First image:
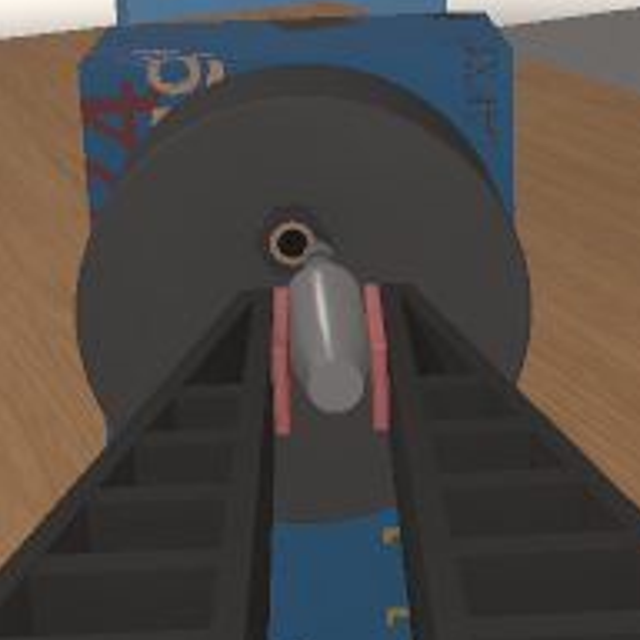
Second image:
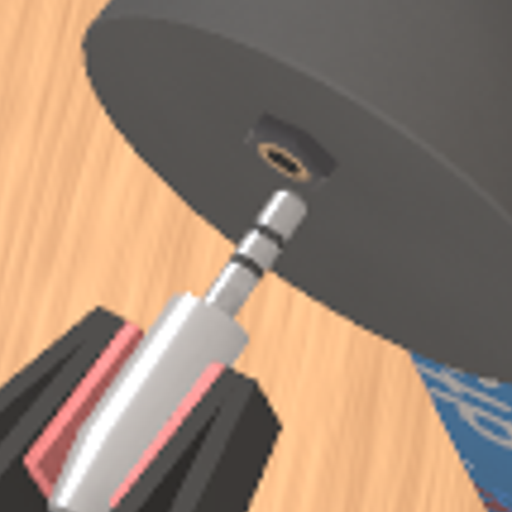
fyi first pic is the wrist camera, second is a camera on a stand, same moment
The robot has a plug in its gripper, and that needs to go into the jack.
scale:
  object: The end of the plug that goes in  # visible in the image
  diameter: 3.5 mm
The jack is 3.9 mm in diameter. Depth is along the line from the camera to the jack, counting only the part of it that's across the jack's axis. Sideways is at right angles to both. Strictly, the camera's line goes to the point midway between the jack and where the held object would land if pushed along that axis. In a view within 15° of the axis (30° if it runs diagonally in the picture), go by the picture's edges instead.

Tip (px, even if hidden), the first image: (316, 253)
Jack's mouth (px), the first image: (292, 243)
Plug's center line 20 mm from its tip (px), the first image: (326, 319)
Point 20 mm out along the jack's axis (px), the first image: (290, 307)
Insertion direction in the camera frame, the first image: [-0.02, -0.21, 0.98]
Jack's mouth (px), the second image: (283, 161)
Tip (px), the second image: (294, 197)
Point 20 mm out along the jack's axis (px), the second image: (155, 332)
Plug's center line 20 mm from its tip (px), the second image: (173, 373)
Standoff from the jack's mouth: 2.6 mm
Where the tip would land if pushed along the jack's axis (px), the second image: (310, 175)
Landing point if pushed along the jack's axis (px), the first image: (316, 245)
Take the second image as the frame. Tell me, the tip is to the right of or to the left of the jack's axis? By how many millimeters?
2.8 mm right
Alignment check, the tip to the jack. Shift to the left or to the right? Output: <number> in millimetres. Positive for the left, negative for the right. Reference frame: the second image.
2.8
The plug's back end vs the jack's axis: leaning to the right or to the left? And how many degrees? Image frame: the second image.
2° right
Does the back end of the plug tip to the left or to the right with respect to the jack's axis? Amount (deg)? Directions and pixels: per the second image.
2° right
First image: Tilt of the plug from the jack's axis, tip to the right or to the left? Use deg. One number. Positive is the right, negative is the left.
-2
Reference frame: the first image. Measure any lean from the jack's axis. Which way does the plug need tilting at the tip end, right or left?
Right
